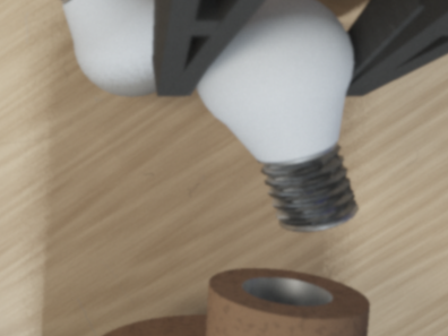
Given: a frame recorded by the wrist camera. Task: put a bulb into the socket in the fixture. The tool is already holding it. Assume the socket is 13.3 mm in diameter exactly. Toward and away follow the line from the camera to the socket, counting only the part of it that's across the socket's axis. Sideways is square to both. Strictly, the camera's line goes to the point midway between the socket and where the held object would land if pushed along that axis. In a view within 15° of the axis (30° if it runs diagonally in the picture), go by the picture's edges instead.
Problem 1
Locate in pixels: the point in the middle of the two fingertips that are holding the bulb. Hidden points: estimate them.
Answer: (256, 78)

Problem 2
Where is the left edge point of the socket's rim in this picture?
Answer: (242, 284)

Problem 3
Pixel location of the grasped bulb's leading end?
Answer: (318, 217)

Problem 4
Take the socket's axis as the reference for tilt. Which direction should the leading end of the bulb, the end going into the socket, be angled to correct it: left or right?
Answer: left

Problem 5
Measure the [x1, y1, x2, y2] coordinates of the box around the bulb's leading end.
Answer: [279, 202, 358, 233]

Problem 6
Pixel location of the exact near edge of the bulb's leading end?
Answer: (320, 231)

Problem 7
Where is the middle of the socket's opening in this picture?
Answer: (286, 291)

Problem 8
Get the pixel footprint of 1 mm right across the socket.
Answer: 6.9

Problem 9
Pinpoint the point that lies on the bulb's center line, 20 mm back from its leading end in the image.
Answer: (280, 98)

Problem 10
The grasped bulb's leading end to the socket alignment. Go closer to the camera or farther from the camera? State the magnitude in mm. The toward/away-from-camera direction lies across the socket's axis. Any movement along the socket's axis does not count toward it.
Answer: 0.7 mm farther

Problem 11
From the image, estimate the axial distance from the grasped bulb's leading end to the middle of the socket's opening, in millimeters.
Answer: 12.9

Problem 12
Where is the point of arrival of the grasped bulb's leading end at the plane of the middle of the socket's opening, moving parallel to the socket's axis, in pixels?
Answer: (312, 296)
